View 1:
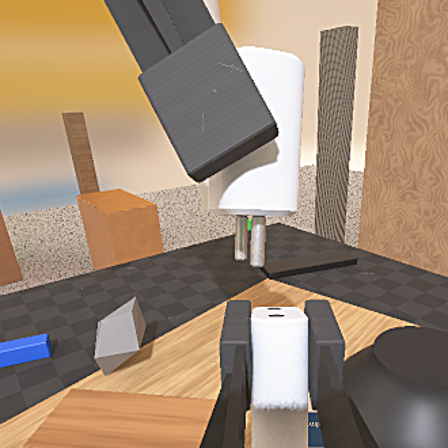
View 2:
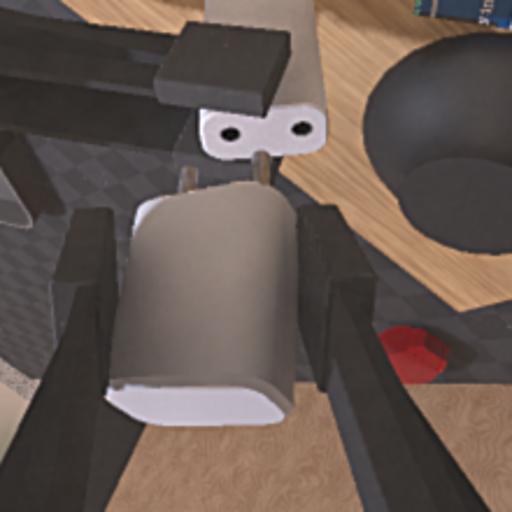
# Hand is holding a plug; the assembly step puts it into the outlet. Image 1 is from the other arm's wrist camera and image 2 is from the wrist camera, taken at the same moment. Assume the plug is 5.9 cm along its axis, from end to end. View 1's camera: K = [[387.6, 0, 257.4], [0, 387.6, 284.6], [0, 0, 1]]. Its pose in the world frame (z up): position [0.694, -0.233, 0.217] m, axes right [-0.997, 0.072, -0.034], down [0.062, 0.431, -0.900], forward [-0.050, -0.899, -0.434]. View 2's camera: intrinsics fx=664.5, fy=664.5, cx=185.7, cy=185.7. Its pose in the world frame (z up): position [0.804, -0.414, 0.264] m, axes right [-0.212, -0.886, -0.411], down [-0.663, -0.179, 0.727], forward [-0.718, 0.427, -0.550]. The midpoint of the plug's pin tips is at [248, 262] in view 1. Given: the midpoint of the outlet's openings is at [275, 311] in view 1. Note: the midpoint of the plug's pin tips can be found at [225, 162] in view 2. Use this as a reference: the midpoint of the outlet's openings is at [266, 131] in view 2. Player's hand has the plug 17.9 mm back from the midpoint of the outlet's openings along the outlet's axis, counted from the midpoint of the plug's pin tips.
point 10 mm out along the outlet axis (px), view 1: [275, 284]
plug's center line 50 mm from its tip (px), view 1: [253, 103]
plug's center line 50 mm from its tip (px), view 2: [200, 360]
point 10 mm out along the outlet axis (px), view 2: [267, 159]
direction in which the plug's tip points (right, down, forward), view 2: [0.13, -0.80, 0.58]
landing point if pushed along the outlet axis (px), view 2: [225, 109]
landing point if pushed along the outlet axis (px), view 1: [248, 316]
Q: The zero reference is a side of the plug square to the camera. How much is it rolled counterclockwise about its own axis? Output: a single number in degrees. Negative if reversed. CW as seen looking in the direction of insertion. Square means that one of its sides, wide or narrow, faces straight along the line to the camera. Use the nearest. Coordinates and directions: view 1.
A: 16.8
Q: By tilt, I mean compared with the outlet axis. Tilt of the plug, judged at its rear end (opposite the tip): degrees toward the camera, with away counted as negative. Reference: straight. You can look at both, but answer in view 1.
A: 5.7°
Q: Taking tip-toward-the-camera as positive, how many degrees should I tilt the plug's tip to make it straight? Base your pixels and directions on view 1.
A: 5.7 degrees
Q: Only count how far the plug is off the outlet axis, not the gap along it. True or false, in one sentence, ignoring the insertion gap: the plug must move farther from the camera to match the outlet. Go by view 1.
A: True, it must move farther from the camera.
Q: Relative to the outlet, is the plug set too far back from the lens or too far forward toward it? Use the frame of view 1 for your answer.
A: Too far forward toward the lens, 10 mm.
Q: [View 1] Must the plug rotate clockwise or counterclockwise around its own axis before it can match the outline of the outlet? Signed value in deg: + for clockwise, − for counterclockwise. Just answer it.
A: 18.4
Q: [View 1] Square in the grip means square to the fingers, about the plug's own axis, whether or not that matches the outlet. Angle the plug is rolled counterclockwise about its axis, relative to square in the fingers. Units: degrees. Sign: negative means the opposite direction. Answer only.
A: 27.8
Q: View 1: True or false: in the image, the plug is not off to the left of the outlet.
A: False
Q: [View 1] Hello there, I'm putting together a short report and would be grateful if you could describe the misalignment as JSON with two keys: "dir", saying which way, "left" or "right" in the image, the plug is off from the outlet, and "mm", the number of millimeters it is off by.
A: {"dir": "left", "mm": 9}
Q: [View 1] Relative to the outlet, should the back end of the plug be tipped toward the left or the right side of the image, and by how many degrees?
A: Toward the left side, 2.4 degrees
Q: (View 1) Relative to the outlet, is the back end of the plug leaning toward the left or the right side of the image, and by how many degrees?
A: Toward the right side, 2.4 degrees
